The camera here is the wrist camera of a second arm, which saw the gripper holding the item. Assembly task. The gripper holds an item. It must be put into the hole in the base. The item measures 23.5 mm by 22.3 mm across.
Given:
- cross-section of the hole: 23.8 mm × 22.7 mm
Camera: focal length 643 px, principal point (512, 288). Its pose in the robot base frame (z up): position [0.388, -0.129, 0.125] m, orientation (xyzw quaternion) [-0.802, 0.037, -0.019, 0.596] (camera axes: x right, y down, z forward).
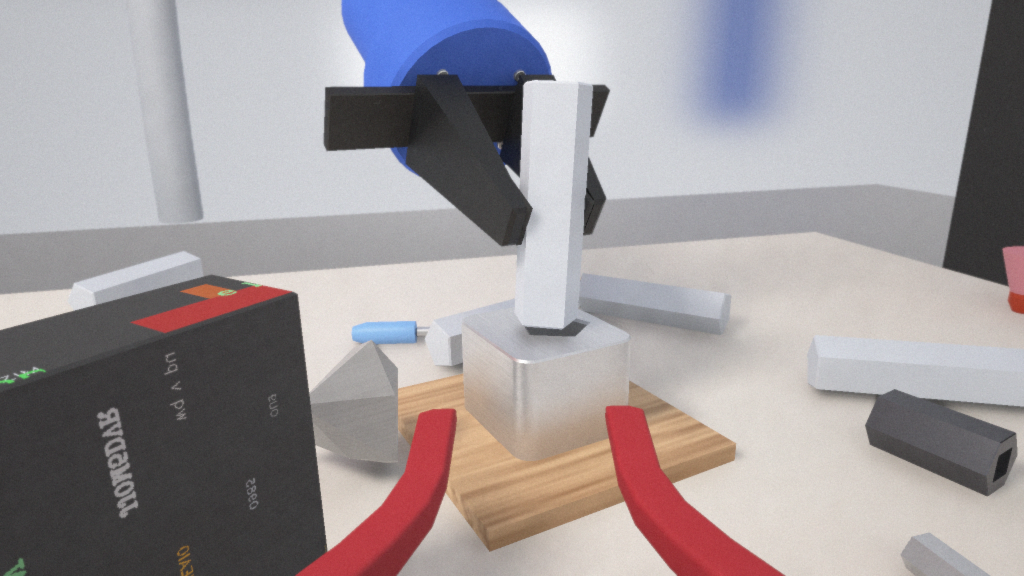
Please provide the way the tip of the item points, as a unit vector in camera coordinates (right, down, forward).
[-0.04, 0.96, 0.26]
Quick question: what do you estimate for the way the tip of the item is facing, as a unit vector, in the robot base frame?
[-0.05, -0.03, -1.00]
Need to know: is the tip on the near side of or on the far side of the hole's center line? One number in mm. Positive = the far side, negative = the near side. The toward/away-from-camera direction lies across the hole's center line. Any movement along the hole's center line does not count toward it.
-1.1
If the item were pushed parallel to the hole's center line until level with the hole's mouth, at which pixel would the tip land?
(545, 326)
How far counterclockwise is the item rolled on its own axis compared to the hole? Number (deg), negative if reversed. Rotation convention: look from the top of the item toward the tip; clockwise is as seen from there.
0
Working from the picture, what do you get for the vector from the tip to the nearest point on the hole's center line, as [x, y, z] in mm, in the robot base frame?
[3.6, 0.6, 0.0]
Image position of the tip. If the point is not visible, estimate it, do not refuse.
(545, 320)
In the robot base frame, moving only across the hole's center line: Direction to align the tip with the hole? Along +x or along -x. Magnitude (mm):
+x, 3.6 mm
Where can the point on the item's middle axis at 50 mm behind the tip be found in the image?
(552, 182)
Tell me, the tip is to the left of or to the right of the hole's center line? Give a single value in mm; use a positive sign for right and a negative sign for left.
-3.4
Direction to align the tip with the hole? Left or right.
Right
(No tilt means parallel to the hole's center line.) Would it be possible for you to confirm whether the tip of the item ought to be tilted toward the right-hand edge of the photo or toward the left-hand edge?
It ought to be tilted toward the right-hand edge.
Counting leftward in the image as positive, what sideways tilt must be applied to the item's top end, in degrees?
3°
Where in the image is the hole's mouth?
(554, 325)
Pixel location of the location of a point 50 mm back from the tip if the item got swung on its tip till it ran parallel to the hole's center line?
(545, 183)
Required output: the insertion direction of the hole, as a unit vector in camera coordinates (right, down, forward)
[0.01, 0.96, 0.29]
